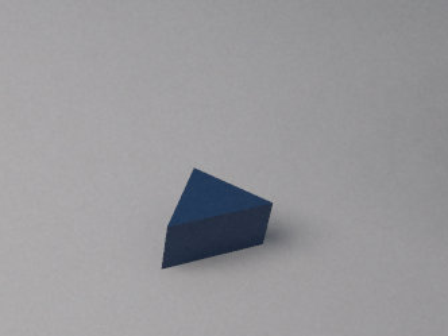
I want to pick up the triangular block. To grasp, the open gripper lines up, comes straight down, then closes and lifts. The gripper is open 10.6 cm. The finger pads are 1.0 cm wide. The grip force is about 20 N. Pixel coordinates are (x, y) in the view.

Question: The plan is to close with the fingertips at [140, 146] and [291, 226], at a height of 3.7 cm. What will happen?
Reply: The fingers miss it, and close on air.
